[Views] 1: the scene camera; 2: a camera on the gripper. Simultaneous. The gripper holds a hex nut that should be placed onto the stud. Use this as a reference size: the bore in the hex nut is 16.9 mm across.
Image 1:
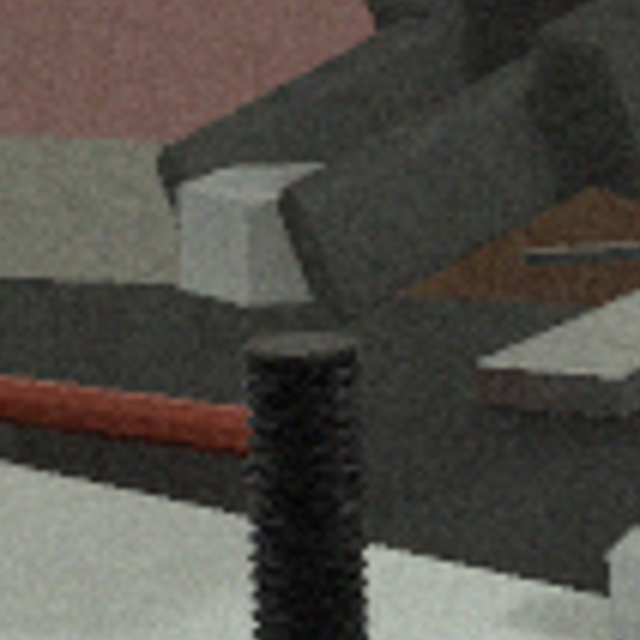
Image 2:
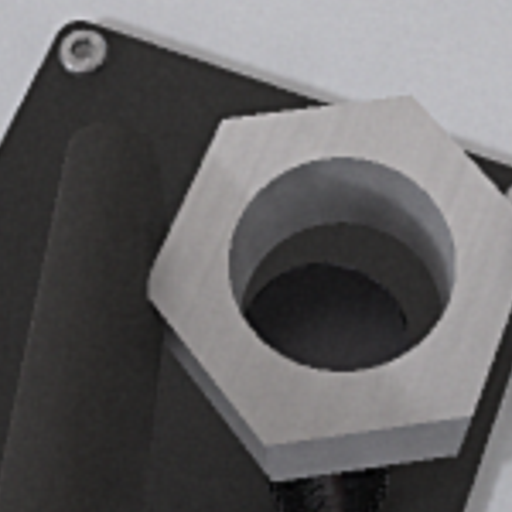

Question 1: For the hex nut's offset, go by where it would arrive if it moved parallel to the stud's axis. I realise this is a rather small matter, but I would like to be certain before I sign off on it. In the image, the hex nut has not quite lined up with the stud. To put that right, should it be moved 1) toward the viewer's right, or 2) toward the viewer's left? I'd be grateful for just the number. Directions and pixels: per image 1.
1
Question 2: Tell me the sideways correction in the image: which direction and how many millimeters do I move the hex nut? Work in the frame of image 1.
Right, 1 mm
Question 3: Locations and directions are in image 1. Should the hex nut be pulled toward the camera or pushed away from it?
pulled
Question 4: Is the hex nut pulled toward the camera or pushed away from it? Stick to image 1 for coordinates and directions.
pushed
